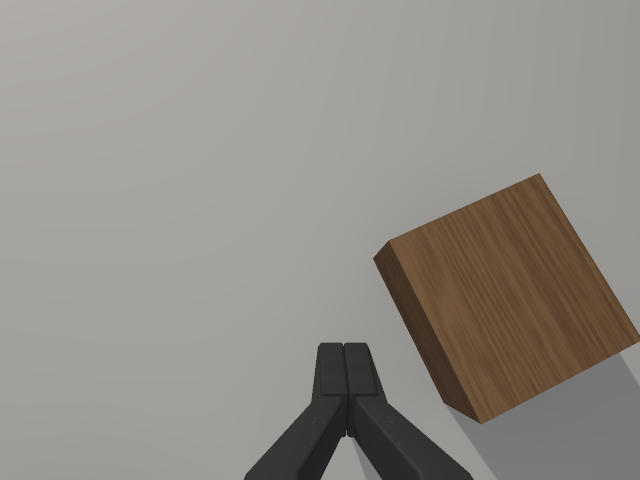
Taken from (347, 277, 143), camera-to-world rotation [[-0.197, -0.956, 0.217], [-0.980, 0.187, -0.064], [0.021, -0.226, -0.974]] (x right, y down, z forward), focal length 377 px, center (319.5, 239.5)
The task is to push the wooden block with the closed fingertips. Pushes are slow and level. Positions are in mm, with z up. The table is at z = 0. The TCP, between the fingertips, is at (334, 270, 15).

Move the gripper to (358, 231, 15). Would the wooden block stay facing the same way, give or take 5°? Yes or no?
No

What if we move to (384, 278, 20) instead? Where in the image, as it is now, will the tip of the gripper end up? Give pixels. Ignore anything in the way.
(290, 218)

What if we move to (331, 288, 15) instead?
(290, 384)
